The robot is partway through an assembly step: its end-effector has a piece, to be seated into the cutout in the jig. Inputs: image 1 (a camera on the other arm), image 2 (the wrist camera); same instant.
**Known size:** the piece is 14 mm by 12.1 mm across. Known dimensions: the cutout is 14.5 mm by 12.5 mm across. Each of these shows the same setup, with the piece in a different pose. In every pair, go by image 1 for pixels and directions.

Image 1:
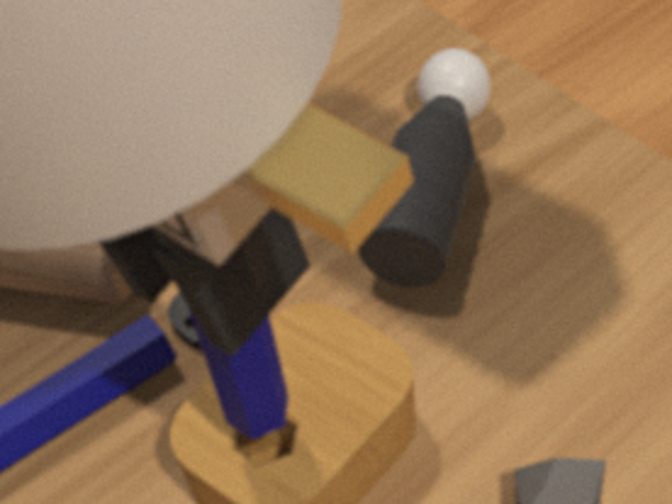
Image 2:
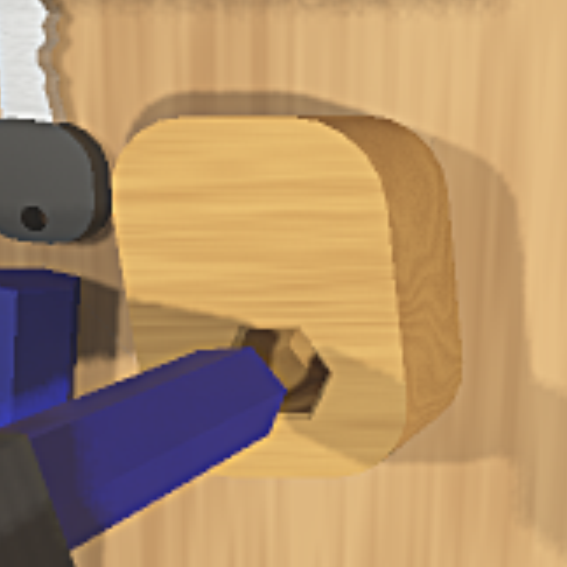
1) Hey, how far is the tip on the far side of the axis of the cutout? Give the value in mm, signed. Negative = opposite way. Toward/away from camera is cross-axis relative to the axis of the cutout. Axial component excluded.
0.1

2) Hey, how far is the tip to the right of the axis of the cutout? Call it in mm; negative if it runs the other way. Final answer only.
0.0

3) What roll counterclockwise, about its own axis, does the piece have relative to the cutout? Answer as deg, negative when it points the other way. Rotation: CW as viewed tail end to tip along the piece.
4

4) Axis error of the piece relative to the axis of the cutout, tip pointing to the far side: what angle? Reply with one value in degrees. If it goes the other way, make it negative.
0

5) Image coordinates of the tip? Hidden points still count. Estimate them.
[258, 411]

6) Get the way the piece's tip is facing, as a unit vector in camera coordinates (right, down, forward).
[0.03, 0.53, 0.85]

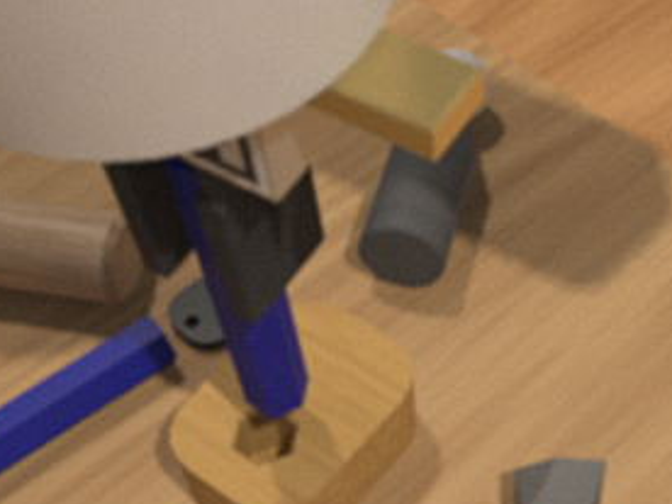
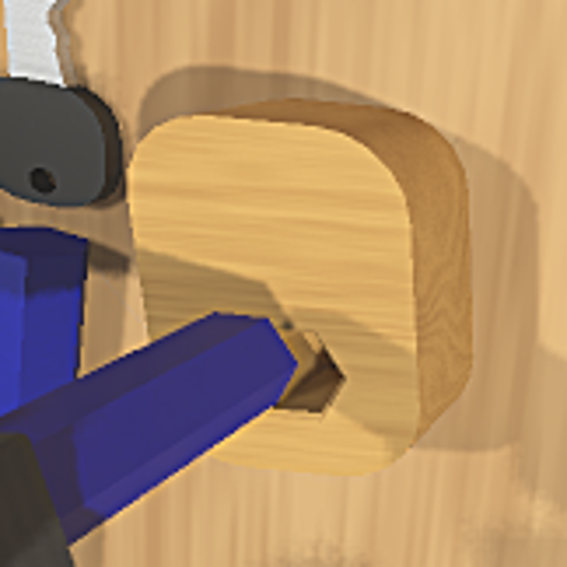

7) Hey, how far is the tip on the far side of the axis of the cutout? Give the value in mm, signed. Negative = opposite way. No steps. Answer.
3.5

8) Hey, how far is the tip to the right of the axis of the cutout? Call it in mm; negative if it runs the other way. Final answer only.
5.0

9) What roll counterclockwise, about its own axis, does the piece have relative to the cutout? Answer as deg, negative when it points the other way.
0

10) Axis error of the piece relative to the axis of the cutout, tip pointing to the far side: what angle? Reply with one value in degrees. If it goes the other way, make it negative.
-1

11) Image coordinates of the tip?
[277, 392]

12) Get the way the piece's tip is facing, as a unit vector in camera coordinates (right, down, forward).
[0.05, 0.54, 0.84]

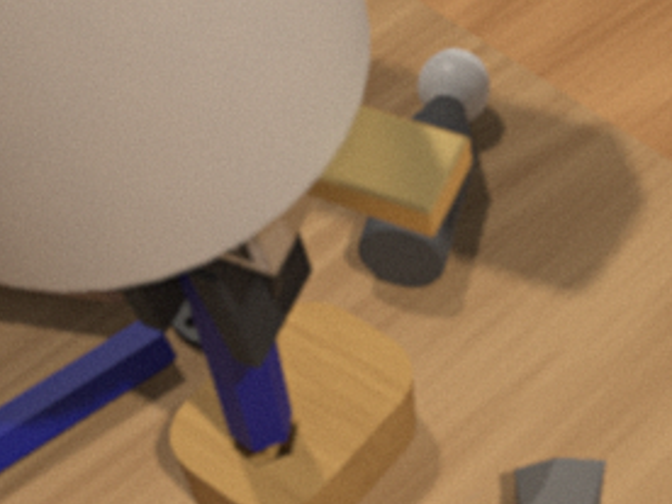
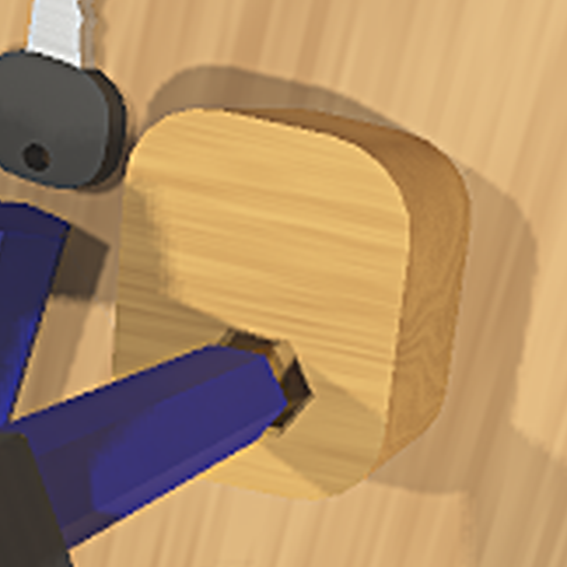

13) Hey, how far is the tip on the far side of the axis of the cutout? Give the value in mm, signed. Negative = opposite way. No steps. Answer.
0.0

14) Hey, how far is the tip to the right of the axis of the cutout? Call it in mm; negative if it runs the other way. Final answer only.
0.0

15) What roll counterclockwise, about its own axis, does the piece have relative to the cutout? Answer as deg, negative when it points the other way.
0

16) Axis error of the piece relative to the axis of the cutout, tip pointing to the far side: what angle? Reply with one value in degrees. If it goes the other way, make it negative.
0

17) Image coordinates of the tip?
[261, 424]

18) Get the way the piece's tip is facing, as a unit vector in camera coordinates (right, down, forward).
[0.02, 0.53, 0.85]
